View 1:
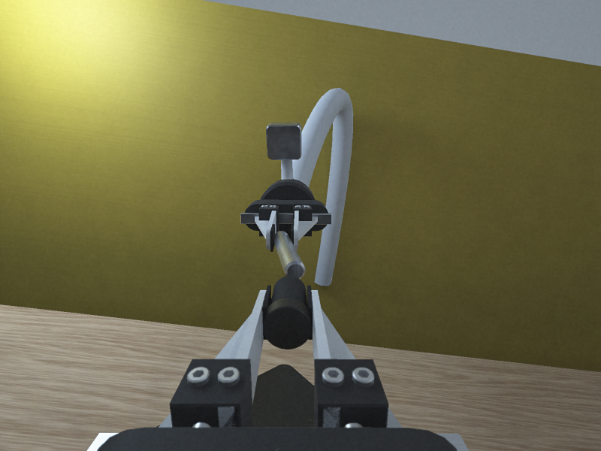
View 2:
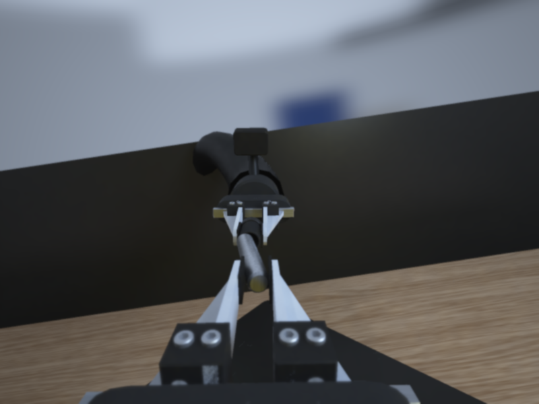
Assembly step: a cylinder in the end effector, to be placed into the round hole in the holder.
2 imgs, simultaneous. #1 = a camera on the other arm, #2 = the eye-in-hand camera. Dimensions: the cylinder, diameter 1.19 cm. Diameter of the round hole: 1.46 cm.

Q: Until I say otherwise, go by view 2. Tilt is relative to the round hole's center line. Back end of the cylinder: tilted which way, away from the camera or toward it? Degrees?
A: Toward the camera, 3.1°

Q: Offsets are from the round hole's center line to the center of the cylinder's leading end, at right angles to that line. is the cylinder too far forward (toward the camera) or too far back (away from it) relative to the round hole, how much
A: too far forward, 4.9 mm

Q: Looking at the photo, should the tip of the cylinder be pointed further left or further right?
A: It should be pointed further right.

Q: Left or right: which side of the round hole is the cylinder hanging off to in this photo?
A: left
